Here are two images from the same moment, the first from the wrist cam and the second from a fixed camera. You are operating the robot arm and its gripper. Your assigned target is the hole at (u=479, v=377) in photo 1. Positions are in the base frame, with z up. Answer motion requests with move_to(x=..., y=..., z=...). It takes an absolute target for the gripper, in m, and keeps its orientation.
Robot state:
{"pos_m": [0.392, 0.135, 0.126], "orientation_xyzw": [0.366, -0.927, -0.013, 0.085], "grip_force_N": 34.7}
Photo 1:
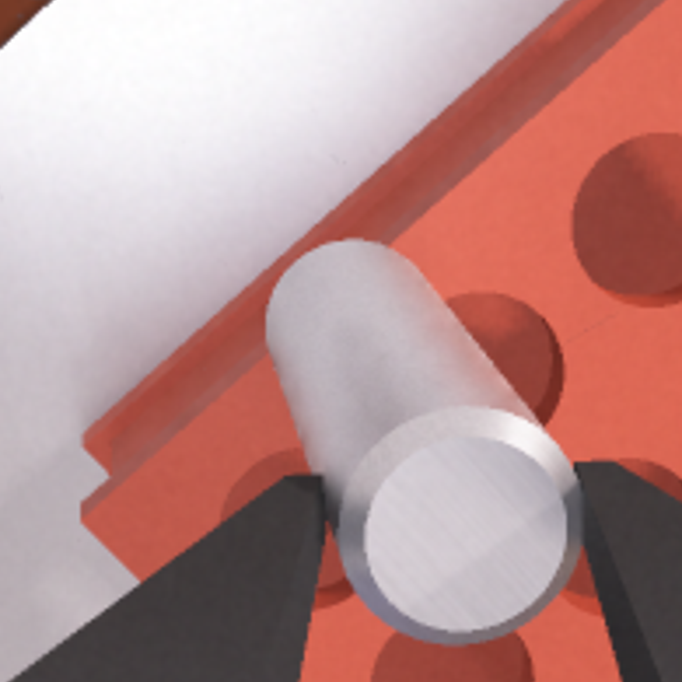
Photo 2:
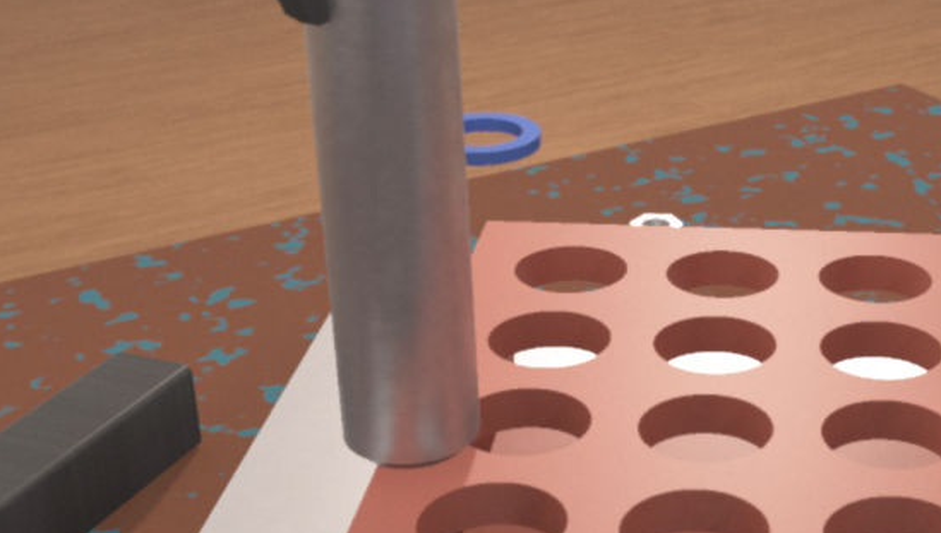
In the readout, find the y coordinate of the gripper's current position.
0.135 m
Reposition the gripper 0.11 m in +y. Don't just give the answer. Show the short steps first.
Now at [0.392, 0.135, 0.126]
Move by [0.000, 0.110, 0.000]
x: 0.392 + 0.000 = 0.392
y: 0.135 + 0.110 = 0.245
z: 0.126 + 0.000 = 0.126
Answer: move_to(x=0.392, y=0.245, z=0.126)
